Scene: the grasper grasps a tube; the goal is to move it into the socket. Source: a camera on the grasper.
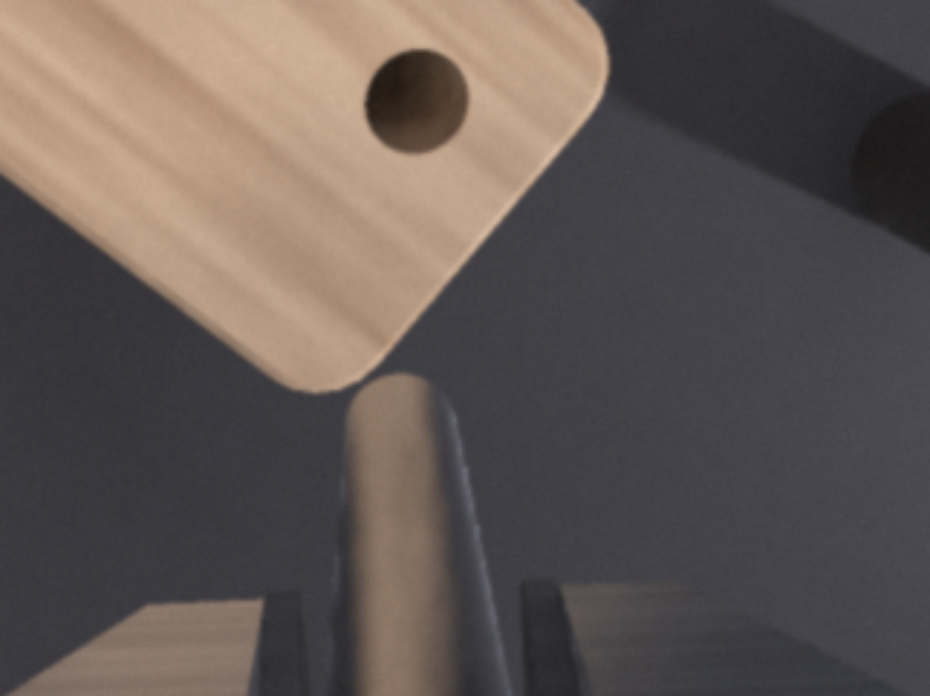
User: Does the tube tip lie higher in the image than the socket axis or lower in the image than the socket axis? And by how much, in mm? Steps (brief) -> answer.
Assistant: Tip at (400, 429), socket at (417, 102)
Gap along the axis ≈ 21.8 mm
Pushed straight in, it lands at (323, 308)
Its miss has a component of 200.8 px toward the bottom of the picture
Scale that way ≈ 12.8 px/mm
Offset = 200.8 / 12.8 = 15.7 mm
So: lower, 15.7 mm
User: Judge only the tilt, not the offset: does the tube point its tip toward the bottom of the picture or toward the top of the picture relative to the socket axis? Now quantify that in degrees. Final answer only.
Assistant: down, 10°
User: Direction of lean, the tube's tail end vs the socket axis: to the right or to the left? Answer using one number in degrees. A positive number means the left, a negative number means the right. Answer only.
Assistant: +15
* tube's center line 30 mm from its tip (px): (411, 598)
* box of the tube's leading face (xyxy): [345, 374, 456, 485]
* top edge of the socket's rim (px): (417, 48)
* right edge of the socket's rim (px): (469, 99)
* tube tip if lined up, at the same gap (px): (515, 182)
